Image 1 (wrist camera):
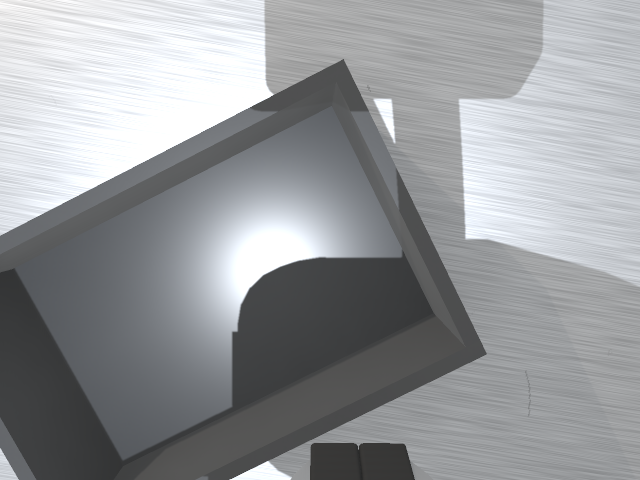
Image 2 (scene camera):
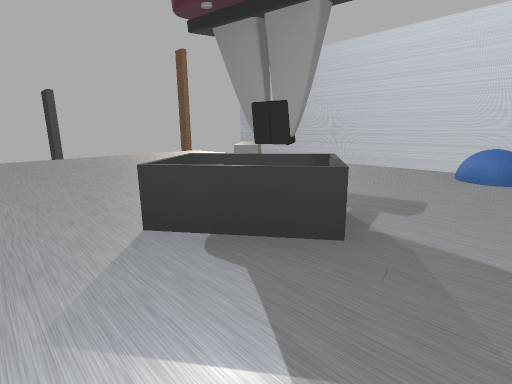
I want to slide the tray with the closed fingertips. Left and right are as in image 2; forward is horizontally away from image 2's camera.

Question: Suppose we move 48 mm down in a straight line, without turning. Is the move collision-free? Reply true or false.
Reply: false
